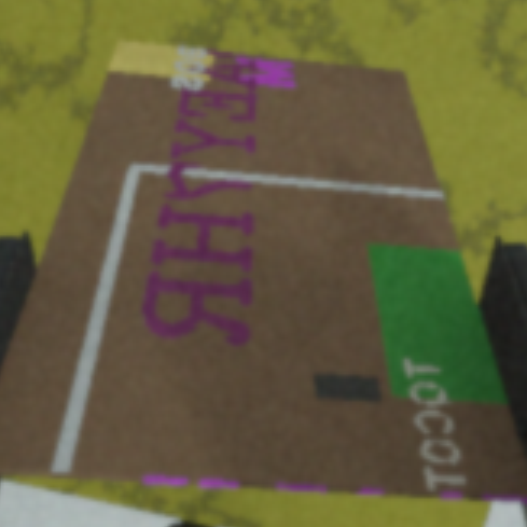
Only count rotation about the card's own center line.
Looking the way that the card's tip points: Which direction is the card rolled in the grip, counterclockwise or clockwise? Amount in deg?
6° clockwise
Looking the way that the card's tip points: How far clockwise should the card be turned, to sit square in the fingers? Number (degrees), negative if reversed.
-6
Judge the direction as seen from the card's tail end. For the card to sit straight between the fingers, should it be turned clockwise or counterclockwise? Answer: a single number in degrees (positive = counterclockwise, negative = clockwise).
6
